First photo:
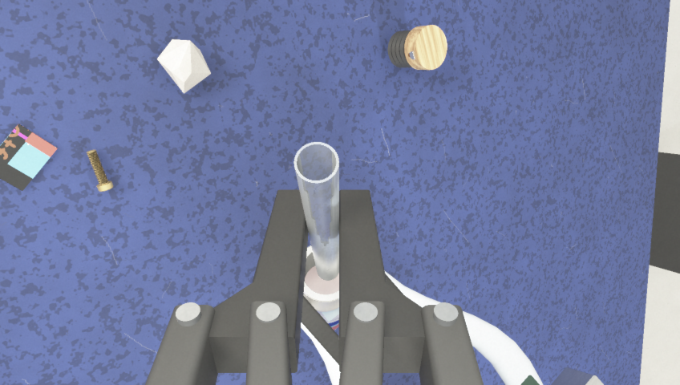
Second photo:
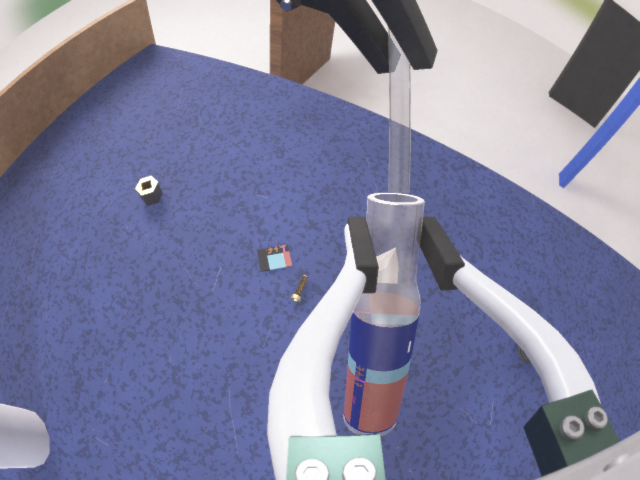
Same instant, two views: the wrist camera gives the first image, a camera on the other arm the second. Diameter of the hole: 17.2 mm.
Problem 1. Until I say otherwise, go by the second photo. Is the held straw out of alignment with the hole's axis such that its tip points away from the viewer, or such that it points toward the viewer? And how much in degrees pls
Toward, 2°
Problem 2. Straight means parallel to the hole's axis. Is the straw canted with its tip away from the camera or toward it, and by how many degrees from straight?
Tip toward the camera, 2°
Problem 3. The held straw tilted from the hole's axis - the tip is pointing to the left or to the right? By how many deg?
Right, 2°
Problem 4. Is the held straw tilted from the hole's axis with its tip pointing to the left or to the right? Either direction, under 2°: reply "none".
none
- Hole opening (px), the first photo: (325, 271)
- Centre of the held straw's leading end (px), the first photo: (328, 269)
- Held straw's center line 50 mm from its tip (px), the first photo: (323, 230)
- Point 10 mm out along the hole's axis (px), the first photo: (326, 265)
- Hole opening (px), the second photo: (396, 197)
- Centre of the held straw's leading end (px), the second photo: (398, 191)
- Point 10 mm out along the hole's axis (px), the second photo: (397, 172)
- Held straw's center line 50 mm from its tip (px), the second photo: (399, 62)
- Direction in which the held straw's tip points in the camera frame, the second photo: [0.00, 0.96, 0.27]
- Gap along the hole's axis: 3 mm
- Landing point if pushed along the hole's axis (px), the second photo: (398, 198)
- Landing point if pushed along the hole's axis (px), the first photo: (327, 270)
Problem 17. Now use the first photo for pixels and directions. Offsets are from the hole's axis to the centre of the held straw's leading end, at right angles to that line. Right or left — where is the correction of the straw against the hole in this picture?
Left
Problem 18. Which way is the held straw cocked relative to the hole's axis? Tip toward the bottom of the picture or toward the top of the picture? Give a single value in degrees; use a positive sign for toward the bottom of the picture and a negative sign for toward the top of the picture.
1
